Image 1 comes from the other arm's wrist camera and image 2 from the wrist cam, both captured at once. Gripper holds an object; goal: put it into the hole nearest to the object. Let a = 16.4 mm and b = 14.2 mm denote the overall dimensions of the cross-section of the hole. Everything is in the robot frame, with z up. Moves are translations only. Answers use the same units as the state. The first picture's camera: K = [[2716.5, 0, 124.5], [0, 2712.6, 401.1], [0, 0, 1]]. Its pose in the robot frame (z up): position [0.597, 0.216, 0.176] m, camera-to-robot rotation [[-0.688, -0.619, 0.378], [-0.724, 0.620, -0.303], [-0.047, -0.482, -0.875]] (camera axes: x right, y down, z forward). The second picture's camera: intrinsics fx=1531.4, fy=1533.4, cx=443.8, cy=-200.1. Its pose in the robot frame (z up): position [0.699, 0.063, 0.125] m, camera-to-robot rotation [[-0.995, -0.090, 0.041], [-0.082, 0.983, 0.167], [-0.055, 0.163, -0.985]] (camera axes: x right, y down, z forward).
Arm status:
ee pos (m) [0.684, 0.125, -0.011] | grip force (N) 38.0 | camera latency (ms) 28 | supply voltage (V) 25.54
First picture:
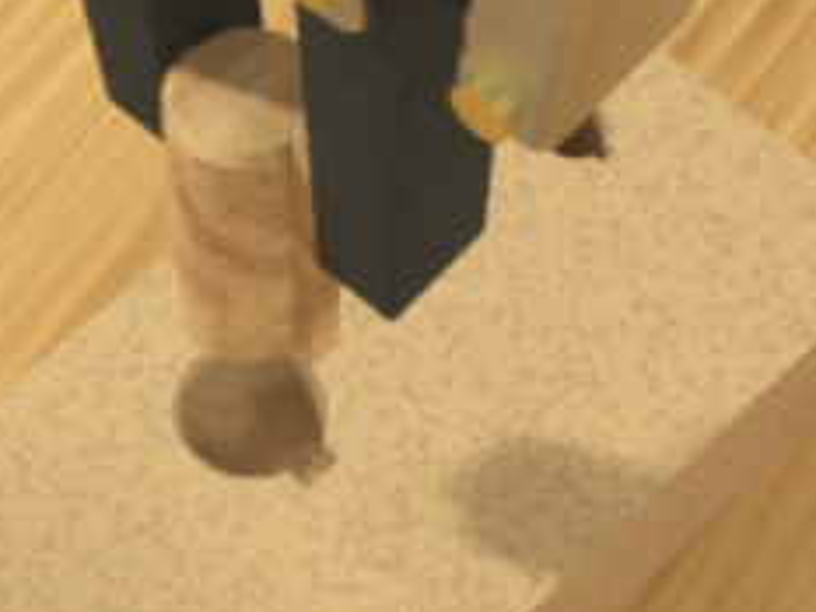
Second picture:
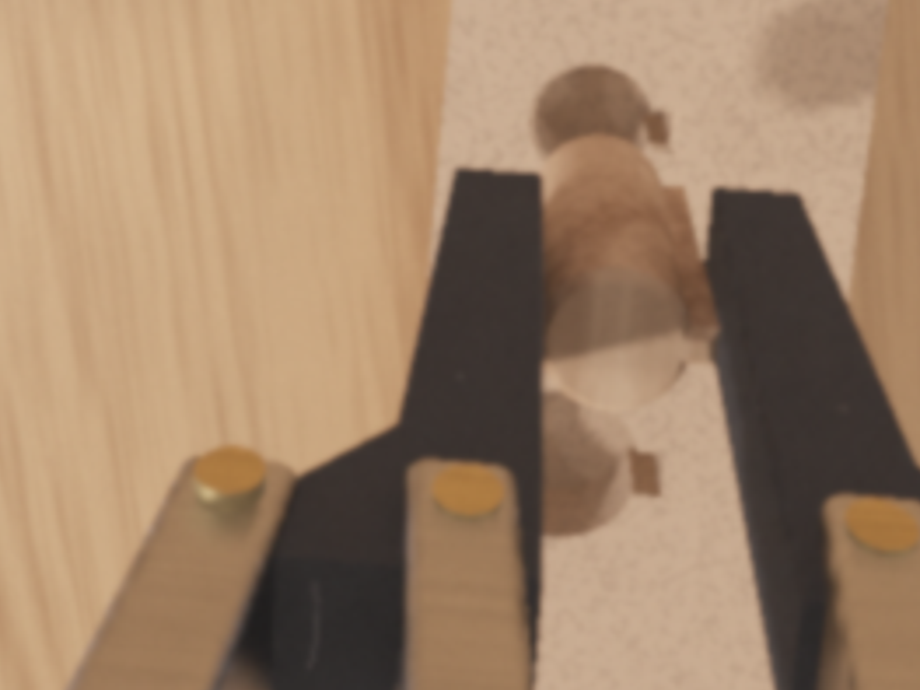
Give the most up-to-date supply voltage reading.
25.54 V

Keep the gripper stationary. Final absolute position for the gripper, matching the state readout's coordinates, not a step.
[0.684, 0.125, -0.011]

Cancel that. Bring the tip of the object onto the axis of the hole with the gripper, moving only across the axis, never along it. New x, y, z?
[0.684, 0.125, -0.011]
